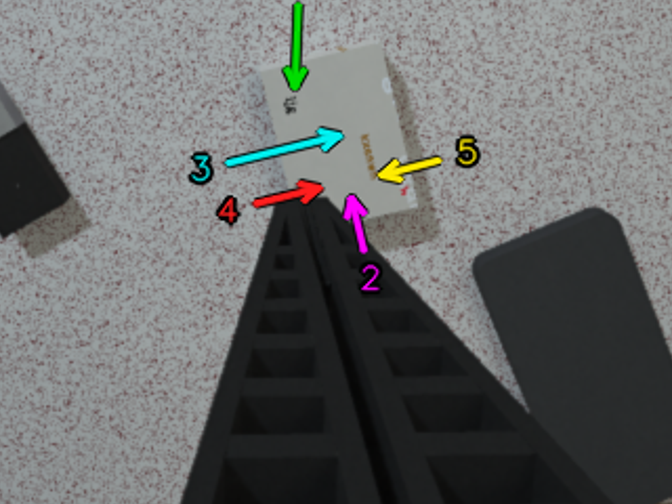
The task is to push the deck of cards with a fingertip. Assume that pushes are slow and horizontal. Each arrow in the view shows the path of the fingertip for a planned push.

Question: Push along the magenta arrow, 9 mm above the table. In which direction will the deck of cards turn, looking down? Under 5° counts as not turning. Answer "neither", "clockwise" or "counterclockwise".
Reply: neither
